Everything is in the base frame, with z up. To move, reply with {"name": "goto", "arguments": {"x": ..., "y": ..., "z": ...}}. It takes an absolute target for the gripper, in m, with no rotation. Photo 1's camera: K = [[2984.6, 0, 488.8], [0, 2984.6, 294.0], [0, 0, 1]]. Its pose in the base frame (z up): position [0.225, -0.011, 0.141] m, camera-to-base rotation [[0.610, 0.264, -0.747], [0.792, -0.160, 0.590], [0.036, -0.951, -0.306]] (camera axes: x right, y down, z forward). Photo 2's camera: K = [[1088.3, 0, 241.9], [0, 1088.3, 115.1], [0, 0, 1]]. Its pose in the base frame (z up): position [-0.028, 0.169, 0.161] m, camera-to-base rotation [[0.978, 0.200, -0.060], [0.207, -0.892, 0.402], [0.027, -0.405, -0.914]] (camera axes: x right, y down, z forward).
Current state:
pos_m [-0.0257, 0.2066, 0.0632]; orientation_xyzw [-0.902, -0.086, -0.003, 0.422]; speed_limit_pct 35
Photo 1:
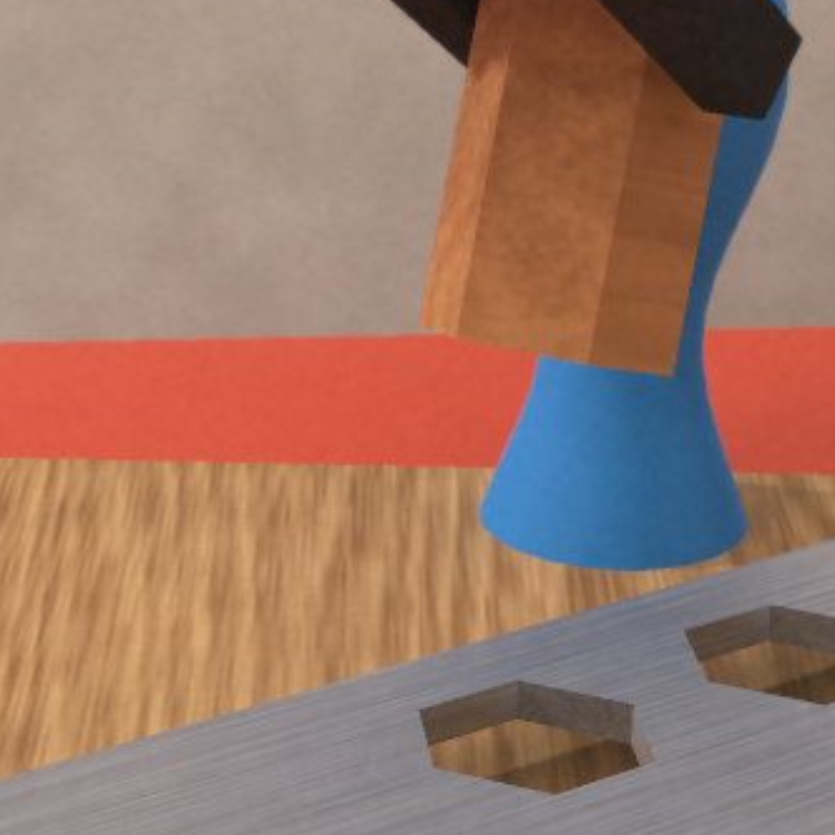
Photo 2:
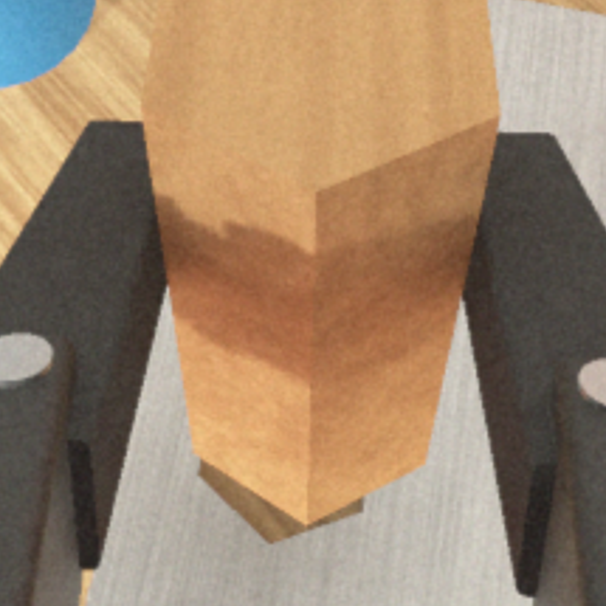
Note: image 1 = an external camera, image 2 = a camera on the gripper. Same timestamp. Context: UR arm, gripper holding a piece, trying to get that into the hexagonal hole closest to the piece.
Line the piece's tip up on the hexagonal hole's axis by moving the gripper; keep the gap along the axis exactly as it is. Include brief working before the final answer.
Now at [-0.0257, 0.2066, 0.0632]
Move by [0.0005, 0.0010, 0.0000]
x: -0.0257 + 0.0005 = -0.0252
y: 0.2066 + 0.0010 = 0.2076
z: 0.0632 + 0.0000 = 0.0632
=> {"name": "goto", "arguments": {"x": -0.0252, "y": 0.2076, "z": 0.0632}}
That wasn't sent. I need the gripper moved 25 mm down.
{"name": "goto", "arguments": {"x": -0.0257, "y": 0.2066, "z": 0.0382}}
